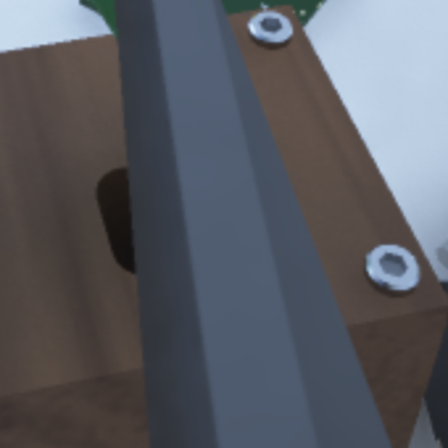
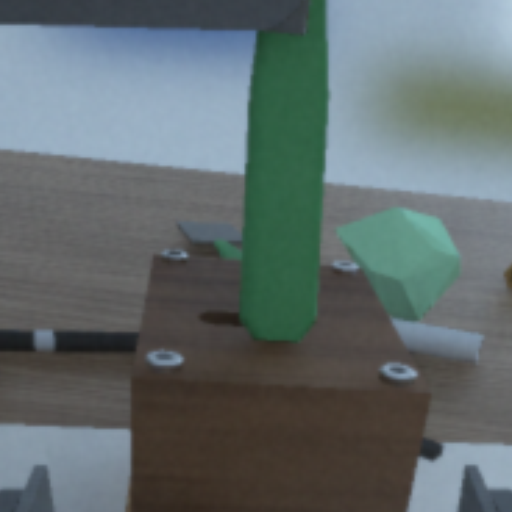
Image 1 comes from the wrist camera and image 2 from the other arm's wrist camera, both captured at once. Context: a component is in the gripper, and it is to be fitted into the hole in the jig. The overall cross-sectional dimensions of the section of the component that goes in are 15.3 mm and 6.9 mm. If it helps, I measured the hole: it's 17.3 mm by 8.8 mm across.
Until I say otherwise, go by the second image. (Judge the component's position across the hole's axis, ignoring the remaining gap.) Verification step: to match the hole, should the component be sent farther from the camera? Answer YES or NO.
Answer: YES

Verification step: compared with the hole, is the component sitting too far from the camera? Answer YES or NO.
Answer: NO

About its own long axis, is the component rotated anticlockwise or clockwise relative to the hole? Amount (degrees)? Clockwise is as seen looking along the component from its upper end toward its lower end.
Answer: 1° anticlockwise

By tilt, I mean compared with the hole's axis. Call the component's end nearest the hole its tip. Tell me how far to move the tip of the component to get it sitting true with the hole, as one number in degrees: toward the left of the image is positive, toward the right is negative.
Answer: 2°

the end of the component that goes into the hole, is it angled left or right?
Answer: right

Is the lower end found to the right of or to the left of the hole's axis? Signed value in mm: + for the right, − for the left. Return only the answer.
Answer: 8.1

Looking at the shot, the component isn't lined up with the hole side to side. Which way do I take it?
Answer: Left

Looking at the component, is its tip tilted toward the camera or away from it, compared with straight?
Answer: toward

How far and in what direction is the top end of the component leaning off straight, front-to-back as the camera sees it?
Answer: 23° away from the camera

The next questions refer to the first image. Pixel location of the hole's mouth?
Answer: x=136, y=219

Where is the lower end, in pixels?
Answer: x=224, y=155

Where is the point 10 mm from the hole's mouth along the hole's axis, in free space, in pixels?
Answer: x=138, y=171

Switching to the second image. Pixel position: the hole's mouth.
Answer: x=238, y=319

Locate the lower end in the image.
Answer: x=276, y=340

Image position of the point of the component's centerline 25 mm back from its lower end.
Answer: x=283, y=208

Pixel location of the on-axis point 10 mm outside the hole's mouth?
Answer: x=242, y=271

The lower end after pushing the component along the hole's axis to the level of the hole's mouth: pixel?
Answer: x=276, y=345

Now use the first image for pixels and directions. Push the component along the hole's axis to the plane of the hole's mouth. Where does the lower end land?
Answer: x=224, y=159
